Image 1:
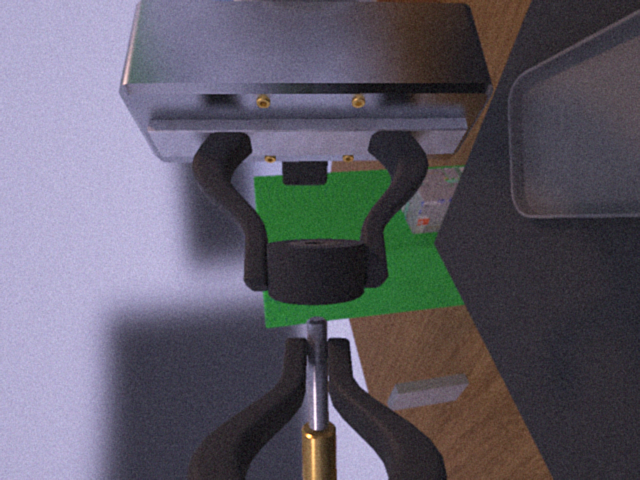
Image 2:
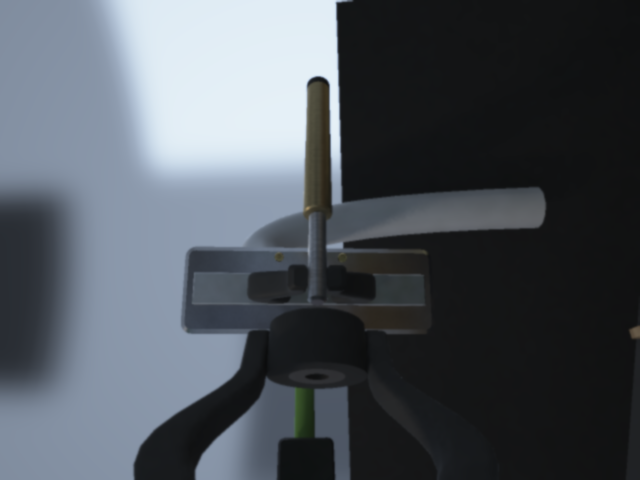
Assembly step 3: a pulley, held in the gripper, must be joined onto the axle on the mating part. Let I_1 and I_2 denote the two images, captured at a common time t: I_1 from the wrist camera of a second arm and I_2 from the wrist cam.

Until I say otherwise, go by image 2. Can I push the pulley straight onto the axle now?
Yes. It's lined up and straight, so guide it straight on.
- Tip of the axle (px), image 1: (316, 318)
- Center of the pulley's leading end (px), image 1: (316, 293)
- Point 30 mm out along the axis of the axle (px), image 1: (315, 231)
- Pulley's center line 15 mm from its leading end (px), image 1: (315, 250)
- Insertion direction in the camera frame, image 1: [0.02, 1.00, 0.09]
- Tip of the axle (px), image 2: (317, 302)
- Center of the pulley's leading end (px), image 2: (317, 325)
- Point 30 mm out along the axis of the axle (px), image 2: (316, 388)
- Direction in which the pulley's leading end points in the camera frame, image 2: [0.00, -0.84, 0.55]
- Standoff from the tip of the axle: 8.8 mm
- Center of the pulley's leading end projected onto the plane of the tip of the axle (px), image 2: (317, 302)
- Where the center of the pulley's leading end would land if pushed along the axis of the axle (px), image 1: (316, 318)
